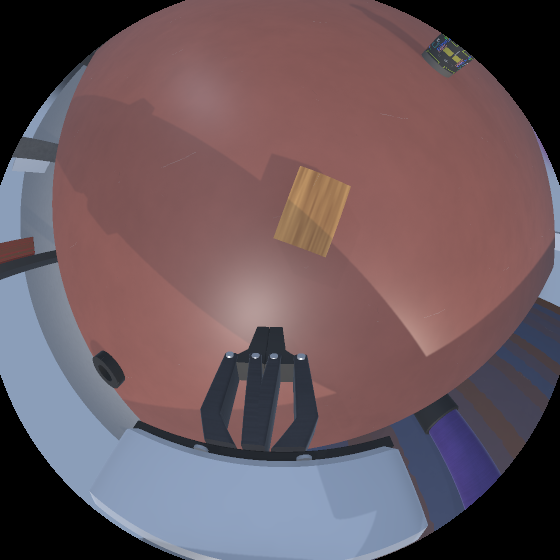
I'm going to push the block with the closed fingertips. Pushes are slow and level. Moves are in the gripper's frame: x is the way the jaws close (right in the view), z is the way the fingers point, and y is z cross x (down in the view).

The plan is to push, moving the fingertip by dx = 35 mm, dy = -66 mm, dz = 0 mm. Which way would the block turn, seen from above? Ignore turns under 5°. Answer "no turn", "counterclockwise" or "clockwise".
counterclockwise

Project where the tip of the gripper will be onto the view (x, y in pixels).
(320, 247)

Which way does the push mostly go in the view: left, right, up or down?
up
